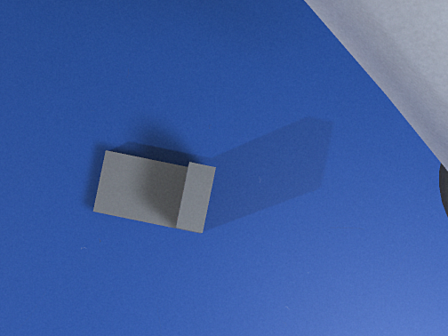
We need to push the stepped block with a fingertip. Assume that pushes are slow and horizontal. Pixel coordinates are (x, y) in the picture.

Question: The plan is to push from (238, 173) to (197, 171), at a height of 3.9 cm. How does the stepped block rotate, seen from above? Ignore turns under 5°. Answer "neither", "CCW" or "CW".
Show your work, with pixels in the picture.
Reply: In the picture, it goes mostly left.
The center of mass is at (171, 195).
The push's line passes above the center of mass.
Pushing left, above the center of mass, turns it counterclockwise.
Answer: CCW
